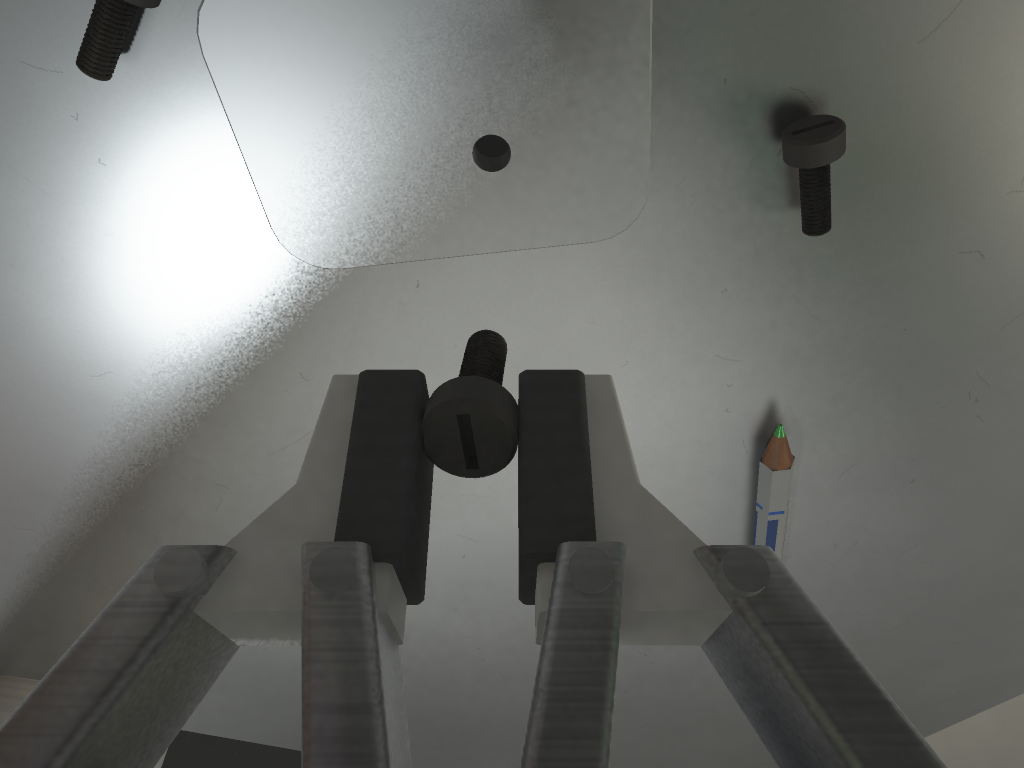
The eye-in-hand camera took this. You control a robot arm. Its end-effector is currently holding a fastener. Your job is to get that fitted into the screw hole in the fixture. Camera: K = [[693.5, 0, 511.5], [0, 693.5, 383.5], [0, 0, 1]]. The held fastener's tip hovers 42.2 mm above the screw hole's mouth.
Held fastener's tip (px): [487, 347]
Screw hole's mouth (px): [491, 153]
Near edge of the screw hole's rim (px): [492, 134]
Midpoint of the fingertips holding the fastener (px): [474, 404]
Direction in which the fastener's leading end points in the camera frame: [0.06, -0.52, 0.85]
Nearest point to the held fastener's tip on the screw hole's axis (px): [484, 288]
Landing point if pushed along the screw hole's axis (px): [493, 205]
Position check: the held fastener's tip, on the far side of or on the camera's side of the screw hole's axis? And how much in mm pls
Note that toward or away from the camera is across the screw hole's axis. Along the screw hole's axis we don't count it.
Far side, 10.1 mm
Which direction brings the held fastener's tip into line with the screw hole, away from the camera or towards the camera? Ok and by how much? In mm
Towards, 10.1 mm
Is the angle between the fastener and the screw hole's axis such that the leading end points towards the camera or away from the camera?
Away
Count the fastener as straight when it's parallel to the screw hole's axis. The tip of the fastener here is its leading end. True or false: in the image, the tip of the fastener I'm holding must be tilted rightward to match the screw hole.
False
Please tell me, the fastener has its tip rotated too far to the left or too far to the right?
Too far to the right.
